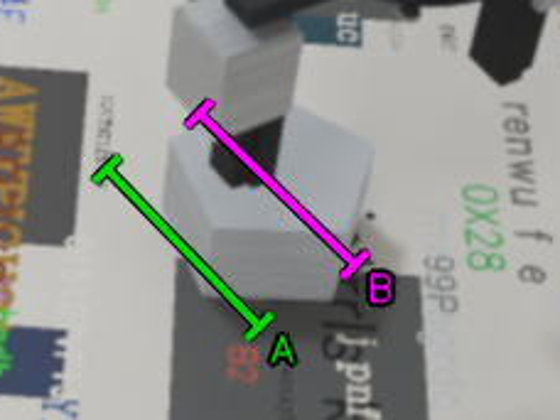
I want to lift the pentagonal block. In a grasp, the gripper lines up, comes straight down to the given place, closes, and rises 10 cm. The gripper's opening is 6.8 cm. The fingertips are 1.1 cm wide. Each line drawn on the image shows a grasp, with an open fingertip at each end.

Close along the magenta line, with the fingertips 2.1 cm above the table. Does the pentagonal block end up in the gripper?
Yes.
